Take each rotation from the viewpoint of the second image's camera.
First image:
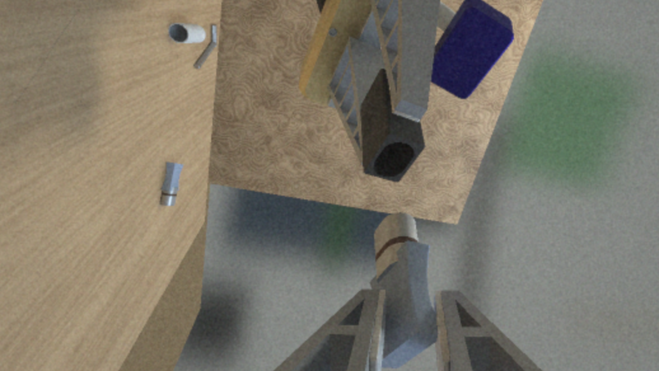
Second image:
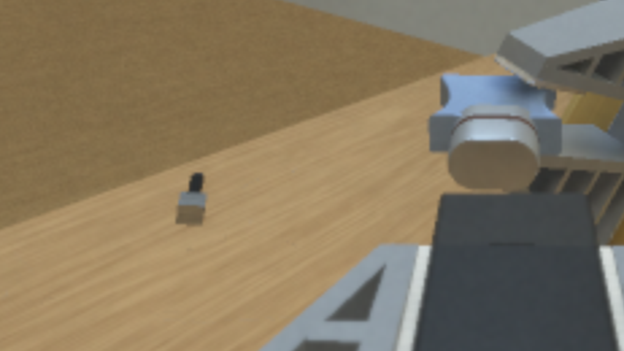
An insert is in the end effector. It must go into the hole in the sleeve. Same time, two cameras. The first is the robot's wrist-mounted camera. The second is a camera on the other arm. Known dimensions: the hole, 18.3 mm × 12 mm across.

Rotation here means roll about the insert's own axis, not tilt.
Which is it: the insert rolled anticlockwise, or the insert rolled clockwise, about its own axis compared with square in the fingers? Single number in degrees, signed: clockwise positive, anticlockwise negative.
-28
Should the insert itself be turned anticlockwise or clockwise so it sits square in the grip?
Clockwise
